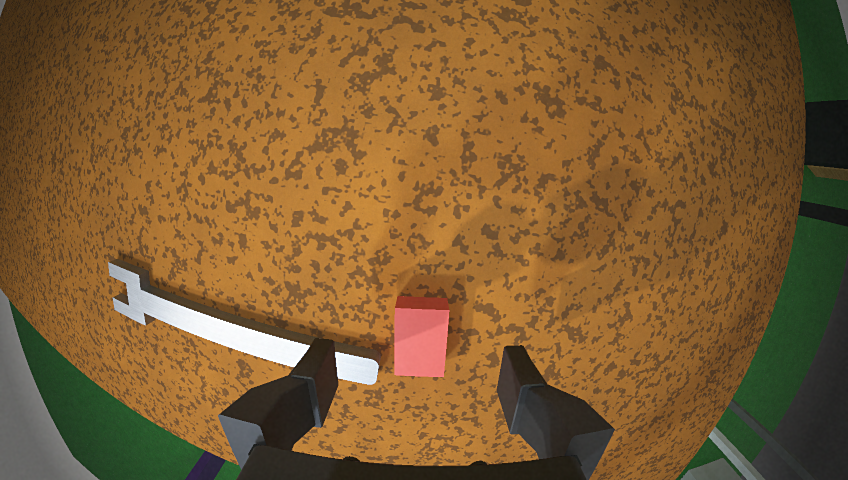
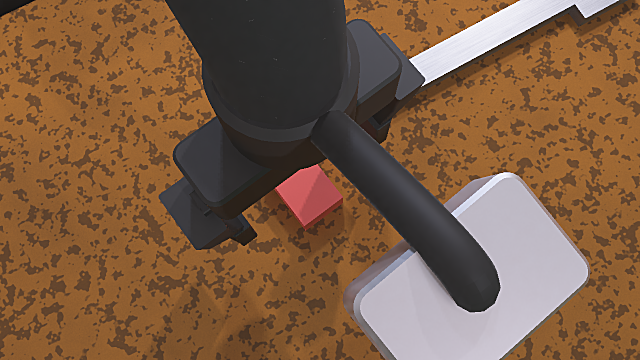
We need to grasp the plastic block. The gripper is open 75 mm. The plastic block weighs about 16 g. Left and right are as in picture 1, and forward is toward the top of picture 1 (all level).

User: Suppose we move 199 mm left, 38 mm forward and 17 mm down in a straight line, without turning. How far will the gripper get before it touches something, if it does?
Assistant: All the way
